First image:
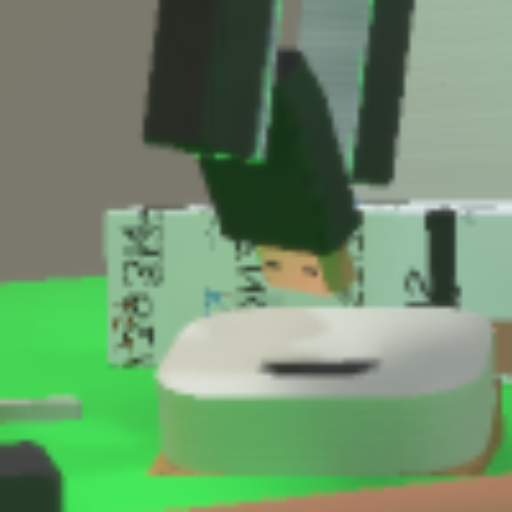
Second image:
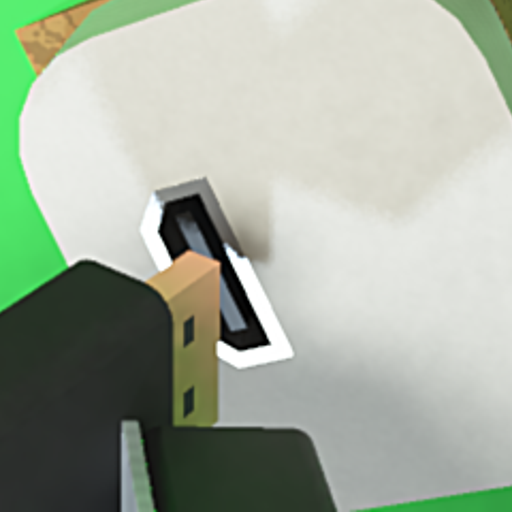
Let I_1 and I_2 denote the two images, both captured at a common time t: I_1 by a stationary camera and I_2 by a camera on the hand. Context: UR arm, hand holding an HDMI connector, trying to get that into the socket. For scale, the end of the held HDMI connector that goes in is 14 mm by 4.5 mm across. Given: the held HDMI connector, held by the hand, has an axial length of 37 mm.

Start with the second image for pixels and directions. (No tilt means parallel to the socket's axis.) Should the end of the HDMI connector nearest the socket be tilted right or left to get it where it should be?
left
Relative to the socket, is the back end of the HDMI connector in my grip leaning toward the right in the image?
No
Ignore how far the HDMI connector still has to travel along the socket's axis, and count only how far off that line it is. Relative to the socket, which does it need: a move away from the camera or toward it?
away
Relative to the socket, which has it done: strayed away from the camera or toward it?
toward
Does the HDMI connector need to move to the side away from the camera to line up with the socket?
Yes
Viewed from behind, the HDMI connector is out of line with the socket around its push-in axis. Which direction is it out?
Clockwise
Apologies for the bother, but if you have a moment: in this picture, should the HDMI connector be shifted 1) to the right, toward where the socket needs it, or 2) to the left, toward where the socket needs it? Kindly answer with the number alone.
2
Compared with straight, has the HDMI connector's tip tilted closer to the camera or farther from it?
Closer to the camera.
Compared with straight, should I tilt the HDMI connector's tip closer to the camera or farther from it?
Farther from the camera.
